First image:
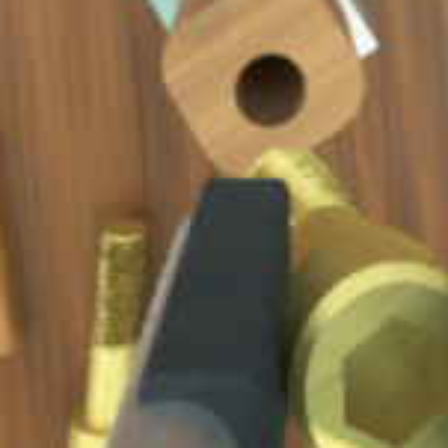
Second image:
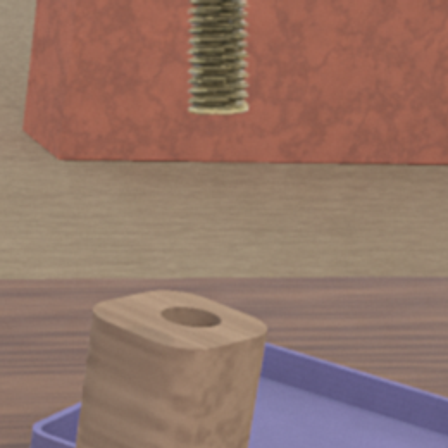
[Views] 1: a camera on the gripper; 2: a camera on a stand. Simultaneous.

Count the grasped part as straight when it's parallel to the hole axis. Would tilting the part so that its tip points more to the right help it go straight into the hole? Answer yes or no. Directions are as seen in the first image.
yes
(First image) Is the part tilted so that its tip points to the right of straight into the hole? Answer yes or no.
no
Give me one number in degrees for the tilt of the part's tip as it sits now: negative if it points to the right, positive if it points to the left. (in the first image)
+9°
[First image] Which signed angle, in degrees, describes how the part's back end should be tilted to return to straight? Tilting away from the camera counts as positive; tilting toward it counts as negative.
+6°
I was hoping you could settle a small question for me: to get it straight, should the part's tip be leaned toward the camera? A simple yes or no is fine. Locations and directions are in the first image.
Yes
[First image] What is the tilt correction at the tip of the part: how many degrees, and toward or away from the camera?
6° toward the camera
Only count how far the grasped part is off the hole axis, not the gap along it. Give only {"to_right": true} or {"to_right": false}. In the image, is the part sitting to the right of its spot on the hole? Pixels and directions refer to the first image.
{"to_right": true}
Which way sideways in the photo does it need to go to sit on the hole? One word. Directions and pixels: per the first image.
left
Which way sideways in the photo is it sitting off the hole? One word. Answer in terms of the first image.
right
